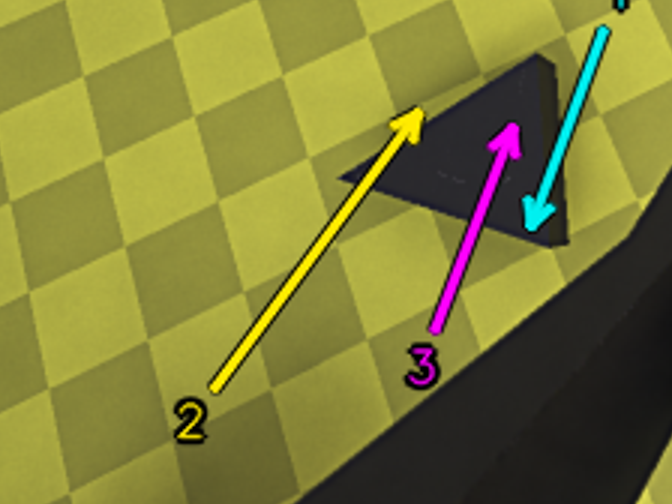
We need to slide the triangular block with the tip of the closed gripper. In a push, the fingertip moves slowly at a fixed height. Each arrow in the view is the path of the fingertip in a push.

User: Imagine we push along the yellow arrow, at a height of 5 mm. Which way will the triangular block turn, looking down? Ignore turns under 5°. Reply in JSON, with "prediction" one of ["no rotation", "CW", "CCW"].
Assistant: {"prediction": "CW"}
